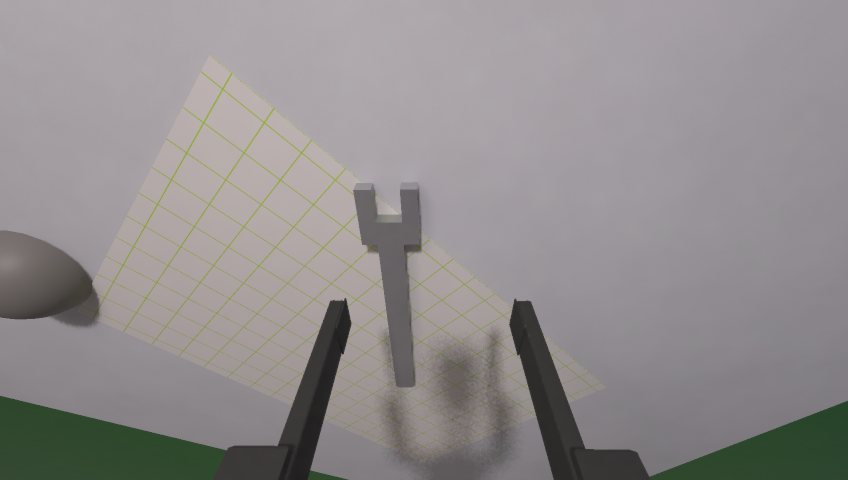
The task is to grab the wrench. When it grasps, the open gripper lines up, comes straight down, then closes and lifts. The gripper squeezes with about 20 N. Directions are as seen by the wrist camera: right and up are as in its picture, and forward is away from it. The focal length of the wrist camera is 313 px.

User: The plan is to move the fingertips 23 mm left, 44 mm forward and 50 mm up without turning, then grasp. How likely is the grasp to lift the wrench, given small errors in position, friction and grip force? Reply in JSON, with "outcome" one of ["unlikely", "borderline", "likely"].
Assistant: {"outcome": "likely"}

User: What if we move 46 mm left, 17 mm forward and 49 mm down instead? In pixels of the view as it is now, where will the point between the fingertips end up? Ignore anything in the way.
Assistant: [336, 403]

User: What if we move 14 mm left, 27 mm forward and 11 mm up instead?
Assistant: [402, 279]

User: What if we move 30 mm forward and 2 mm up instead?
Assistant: [428, 294]

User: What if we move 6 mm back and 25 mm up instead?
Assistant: [430, 254]

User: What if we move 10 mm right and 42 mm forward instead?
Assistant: [446, 294]

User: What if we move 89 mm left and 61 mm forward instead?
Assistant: [286, 289]

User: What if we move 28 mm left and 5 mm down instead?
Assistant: [365, 321]

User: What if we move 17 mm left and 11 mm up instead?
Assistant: [391, 286]
